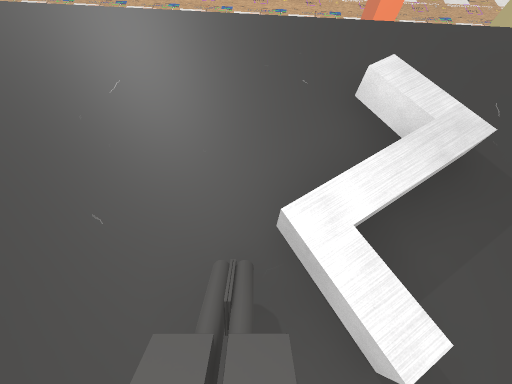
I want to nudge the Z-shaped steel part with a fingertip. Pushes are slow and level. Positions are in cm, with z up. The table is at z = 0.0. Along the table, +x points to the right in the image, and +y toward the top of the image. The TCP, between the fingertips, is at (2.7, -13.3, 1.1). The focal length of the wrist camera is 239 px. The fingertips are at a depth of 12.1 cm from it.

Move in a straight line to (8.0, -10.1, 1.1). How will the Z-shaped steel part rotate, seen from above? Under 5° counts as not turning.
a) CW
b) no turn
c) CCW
b

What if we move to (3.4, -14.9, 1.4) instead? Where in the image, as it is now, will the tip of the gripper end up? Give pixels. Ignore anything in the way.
(246, 309)

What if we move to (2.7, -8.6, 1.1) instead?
(236, 191)
